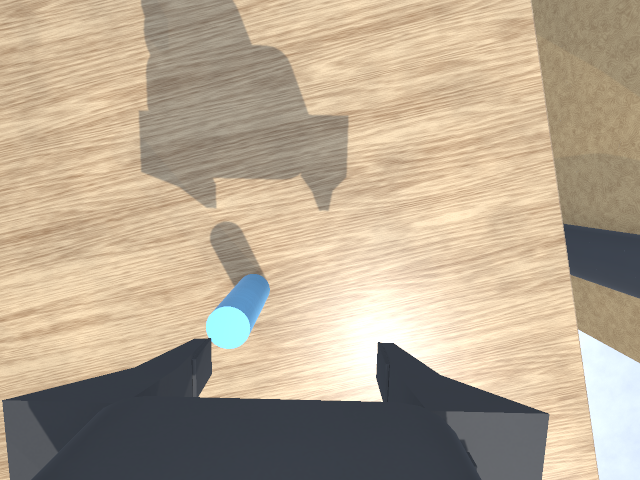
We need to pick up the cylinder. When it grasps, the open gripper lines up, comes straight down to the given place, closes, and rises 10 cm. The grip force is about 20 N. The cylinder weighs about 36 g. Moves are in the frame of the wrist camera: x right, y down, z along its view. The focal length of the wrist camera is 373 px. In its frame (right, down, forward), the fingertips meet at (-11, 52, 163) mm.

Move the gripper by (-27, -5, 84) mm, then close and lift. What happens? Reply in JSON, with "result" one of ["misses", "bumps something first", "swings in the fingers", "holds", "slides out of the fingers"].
{"result": "holds"}

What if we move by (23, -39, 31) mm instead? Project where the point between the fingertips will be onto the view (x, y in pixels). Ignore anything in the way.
(343, 263)

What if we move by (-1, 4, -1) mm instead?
(292, 368)

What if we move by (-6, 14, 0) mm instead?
(280, 389)

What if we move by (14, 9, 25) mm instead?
(324, 360)
